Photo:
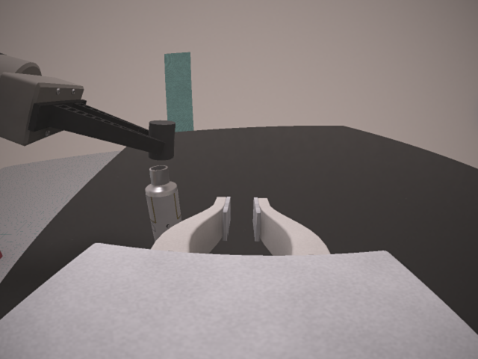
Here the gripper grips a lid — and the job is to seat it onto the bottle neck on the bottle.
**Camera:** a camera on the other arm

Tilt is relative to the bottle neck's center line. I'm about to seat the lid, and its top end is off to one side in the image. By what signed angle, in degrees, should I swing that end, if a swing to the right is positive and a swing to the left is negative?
-7°
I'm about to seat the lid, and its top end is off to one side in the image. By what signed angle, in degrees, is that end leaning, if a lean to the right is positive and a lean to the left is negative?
7°
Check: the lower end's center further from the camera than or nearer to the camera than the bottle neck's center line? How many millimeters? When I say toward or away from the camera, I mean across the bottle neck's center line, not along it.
Unclear from this view: somewhere between 6.0 mm nearer and 8.0 mm further. A closer look or another angle would help.
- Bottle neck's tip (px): x=158, y=167
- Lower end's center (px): x=160, y=156
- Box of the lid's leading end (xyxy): [148, 152, 173, 160]
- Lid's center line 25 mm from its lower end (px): x=162, y=127
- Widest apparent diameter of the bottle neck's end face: 19 px
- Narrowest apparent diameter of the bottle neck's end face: 5 px
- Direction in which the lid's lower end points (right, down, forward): [-0.12, 0.92, 0.36]
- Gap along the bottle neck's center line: 10.3 mm
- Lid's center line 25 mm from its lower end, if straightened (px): x=158, y=127
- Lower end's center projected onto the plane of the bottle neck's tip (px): x=162, y=168
